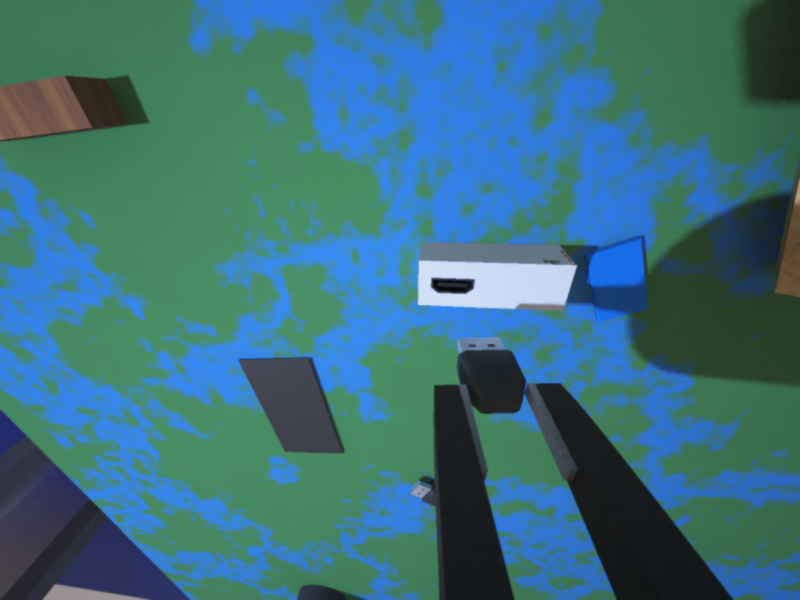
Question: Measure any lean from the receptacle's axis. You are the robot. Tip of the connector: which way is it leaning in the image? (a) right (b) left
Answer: b

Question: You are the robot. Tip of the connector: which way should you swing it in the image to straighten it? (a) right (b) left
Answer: a

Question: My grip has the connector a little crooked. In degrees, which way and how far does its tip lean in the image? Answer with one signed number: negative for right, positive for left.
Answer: 7°

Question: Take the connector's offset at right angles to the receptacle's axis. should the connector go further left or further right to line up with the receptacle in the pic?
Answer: further left

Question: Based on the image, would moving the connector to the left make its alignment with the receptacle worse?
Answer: No

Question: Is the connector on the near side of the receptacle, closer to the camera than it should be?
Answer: No

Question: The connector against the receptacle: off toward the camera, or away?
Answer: away
